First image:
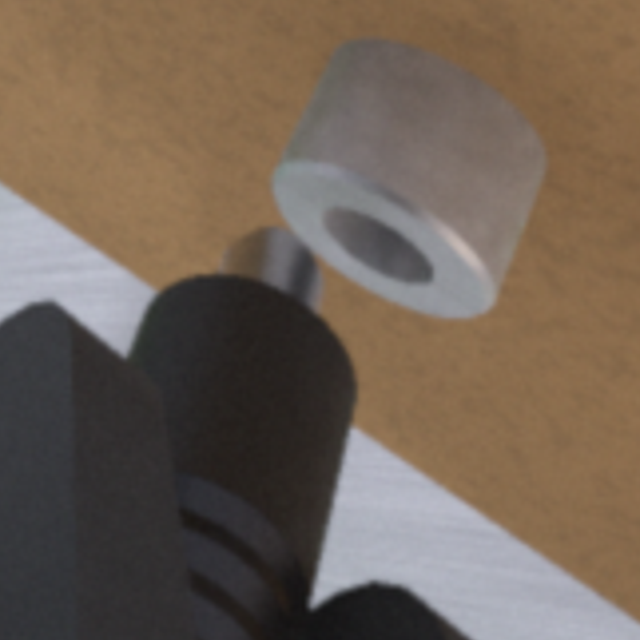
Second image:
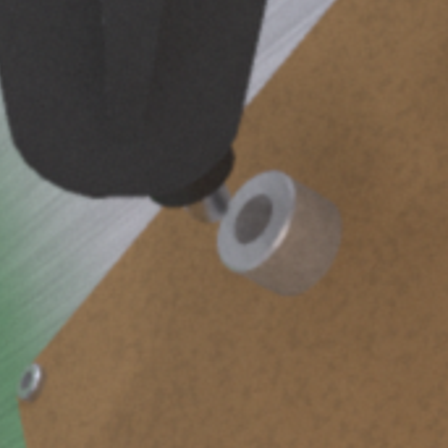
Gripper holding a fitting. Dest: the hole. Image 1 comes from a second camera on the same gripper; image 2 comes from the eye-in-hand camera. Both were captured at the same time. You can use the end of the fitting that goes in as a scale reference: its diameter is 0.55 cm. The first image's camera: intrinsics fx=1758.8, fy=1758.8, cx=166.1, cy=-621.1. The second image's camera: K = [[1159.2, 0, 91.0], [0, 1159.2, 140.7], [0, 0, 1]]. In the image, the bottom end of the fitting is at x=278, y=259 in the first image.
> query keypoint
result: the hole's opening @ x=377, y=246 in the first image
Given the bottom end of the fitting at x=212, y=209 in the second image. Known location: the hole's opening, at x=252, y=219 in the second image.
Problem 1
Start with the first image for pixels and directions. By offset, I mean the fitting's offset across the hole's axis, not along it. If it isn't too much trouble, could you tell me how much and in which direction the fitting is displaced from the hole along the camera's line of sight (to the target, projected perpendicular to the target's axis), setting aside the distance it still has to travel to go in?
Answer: 2.3 mm away from the camera
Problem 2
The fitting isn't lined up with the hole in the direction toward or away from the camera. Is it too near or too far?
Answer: Too far
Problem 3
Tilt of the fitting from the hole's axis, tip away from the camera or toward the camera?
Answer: away
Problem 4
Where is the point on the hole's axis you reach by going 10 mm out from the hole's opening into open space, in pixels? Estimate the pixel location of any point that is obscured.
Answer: x=293, y=436
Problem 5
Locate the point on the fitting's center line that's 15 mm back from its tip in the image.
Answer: x=201, y=512
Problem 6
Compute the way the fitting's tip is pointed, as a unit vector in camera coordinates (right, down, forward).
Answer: [0.29, -0.30, 0.91]
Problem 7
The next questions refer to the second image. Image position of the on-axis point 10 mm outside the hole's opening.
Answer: x=187, y=182
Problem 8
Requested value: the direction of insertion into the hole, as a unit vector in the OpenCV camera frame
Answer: [0.79, 0.44, 0.44]
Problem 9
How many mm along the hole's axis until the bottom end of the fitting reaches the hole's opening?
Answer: 2.4 mm
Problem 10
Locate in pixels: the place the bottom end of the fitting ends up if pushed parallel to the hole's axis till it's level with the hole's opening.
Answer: x=227, y=218
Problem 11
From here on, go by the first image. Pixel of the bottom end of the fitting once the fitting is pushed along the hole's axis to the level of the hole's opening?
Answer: x=297, y=218
